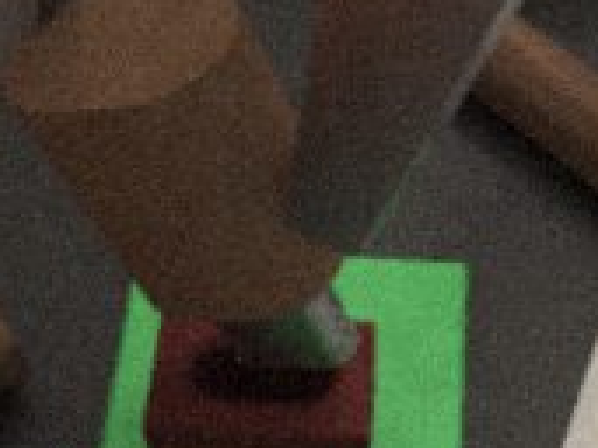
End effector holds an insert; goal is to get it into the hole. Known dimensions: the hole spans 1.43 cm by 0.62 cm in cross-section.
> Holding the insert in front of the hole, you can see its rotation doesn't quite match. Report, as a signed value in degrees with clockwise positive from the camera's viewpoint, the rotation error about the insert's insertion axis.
+10 degrees
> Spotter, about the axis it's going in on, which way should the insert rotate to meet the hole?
Counterclockwise
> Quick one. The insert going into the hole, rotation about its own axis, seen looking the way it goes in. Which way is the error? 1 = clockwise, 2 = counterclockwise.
1
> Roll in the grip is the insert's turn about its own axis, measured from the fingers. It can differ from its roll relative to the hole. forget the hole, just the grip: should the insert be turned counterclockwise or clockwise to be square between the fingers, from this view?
clockwise
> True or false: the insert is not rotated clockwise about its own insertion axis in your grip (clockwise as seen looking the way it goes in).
True
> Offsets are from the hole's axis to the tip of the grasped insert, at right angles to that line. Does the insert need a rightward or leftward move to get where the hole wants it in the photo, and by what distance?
Leftward, 3.7 mm
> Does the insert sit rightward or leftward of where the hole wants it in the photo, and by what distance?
Rightward, 3.7 mm
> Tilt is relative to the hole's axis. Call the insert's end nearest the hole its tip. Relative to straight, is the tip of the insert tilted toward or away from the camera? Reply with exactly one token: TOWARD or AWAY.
TOWARD
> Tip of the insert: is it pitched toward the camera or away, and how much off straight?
Toward, 11°
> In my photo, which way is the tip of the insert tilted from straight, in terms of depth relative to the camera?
Toward the camera
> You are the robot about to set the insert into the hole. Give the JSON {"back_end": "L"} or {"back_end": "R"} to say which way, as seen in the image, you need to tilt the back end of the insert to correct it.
{"back_end": "R"}
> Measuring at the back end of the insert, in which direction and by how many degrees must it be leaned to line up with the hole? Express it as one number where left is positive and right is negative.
-18°
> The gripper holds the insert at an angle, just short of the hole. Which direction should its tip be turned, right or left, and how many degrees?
Left, 18 degrees
